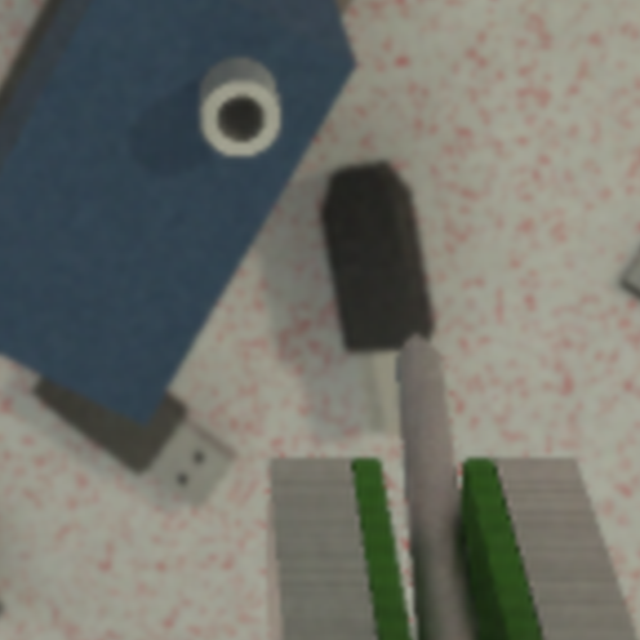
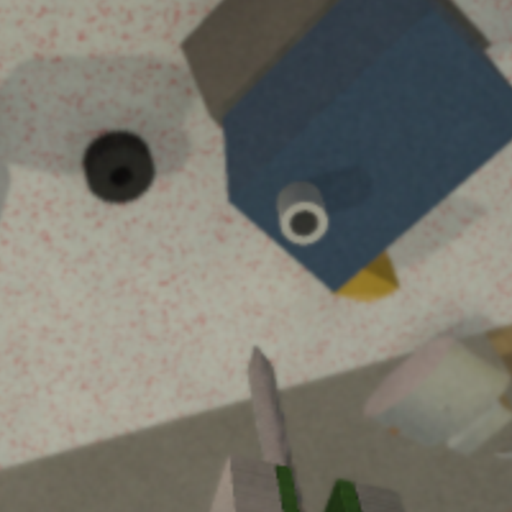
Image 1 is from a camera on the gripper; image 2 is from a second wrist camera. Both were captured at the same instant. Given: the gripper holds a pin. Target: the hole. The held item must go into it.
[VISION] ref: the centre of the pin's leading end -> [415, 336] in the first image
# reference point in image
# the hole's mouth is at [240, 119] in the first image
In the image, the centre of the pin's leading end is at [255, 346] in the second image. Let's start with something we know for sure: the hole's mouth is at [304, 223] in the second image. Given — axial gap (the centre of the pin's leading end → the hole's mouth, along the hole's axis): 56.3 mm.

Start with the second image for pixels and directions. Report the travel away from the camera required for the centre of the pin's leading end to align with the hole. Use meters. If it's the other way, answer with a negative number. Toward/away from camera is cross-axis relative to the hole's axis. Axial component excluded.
+0.0085

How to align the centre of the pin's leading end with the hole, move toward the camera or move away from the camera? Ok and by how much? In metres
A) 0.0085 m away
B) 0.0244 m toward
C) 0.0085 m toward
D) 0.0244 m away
A

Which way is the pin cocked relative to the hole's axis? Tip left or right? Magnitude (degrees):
left, 3 deg

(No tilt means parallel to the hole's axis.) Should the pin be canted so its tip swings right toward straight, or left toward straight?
Right

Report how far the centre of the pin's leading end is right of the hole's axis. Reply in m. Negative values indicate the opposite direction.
-0.0116

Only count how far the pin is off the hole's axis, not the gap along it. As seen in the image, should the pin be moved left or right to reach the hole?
Right

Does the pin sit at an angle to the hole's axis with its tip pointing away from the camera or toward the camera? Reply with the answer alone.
toward

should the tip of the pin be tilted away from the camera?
yes
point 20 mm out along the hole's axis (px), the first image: [246, 174]
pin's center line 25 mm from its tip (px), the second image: [277, 455]
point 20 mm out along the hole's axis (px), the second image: [313, 270]
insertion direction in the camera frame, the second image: [0.02, -0.48, 0.88]
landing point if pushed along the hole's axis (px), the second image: [240, 194]
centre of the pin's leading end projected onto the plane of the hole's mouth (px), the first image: [358, 141]
